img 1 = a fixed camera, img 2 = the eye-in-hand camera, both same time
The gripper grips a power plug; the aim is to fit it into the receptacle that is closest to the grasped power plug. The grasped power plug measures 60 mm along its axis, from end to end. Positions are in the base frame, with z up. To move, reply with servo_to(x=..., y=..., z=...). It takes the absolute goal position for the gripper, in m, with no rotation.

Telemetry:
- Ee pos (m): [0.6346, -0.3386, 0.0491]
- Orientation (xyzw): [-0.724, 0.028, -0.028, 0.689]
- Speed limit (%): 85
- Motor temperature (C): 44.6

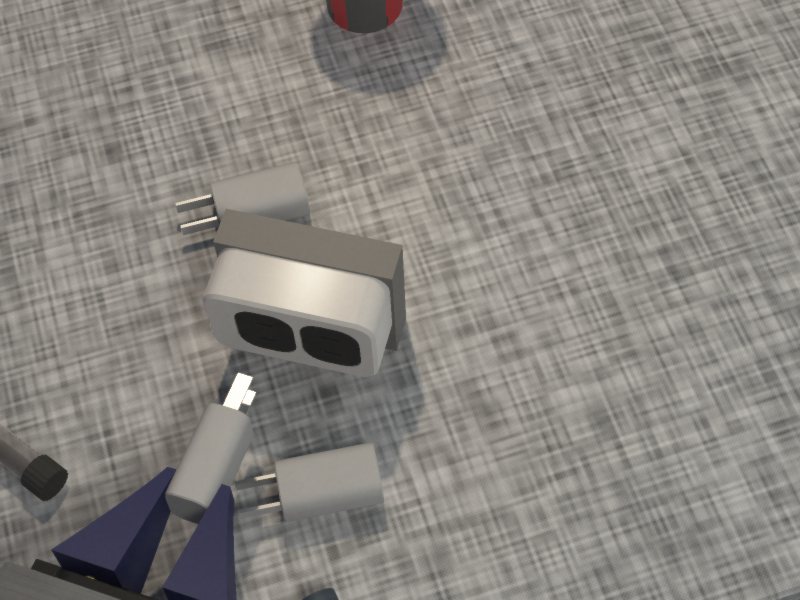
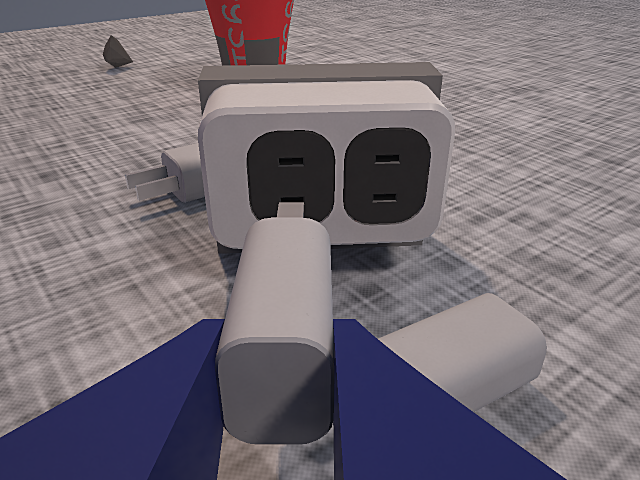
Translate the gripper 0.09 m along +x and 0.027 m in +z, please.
servo_to(x=0.7246, y=-0.3386, z=0.0761)
